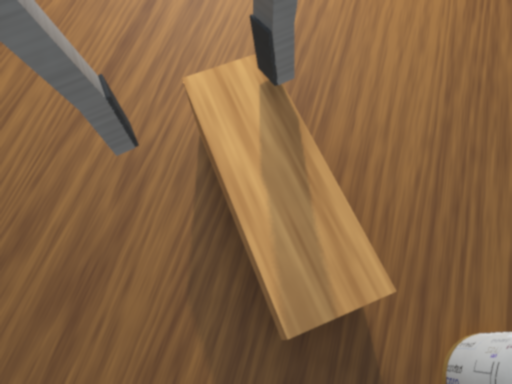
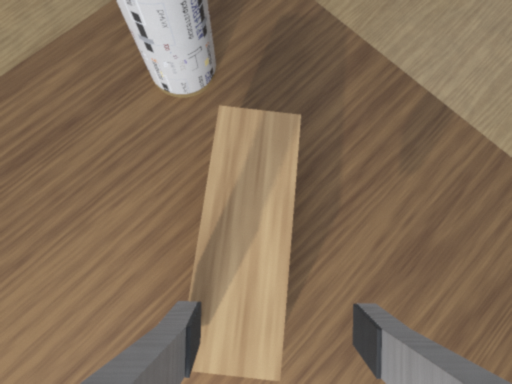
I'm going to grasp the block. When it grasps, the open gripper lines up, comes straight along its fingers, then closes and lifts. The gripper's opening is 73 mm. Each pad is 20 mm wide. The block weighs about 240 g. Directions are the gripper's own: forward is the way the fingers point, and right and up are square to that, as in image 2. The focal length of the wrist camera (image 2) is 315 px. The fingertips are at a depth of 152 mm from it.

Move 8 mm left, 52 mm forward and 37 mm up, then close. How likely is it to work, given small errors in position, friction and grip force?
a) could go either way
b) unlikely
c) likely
c
